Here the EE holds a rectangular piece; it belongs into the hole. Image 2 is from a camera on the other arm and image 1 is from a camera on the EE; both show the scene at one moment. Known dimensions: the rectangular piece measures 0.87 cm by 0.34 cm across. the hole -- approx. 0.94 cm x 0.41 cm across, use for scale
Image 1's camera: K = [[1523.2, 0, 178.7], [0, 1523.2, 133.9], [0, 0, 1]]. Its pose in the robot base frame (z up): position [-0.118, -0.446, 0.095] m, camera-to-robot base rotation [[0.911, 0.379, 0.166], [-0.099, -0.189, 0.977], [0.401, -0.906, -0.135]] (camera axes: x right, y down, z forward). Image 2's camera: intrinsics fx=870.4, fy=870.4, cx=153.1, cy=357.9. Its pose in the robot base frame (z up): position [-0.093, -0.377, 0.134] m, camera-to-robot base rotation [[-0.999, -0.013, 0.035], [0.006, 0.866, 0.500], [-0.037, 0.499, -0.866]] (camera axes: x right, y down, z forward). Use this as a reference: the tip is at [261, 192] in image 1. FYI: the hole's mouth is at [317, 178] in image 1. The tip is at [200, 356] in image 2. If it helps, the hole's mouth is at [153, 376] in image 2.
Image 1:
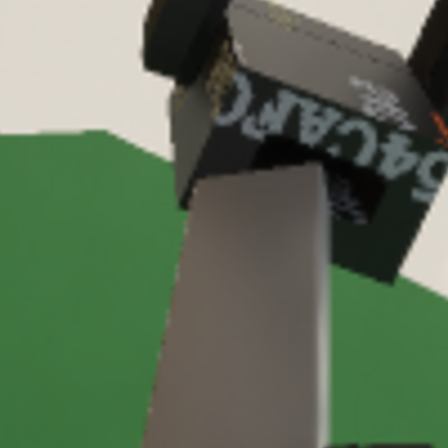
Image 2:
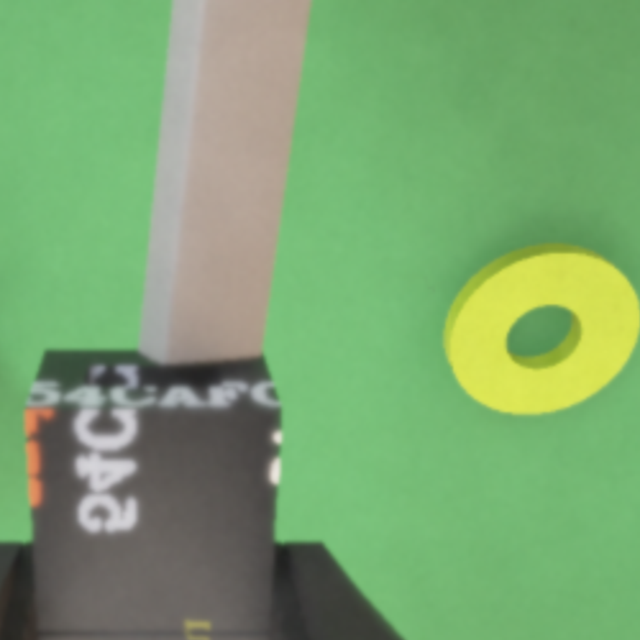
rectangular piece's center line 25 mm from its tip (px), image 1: [242, 382]
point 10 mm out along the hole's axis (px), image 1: [337, 236]
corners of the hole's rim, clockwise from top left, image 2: [87, 366], [219, 366], [223, 388], [83, 388]
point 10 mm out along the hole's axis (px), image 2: [153, 234]
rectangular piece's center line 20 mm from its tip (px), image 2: [236, 61]
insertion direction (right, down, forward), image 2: [0.00, 0.93, 0.36]
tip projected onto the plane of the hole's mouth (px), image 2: [200, 366]
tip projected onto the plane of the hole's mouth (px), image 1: [260, 188]
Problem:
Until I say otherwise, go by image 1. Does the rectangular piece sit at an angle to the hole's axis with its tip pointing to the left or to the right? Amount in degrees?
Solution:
right, 7 degrees
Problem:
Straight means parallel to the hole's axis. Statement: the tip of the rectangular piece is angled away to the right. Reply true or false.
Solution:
true
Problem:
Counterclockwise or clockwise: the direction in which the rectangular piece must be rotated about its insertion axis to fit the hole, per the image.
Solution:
clockwise
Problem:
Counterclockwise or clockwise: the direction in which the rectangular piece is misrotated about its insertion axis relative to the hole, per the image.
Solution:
counterclockwise
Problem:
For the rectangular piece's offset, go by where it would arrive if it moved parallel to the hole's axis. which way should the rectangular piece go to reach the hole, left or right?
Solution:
right
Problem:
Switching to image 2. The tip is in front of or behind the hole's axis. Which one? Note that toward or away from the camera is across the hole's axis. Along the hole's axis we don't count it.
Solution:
behind
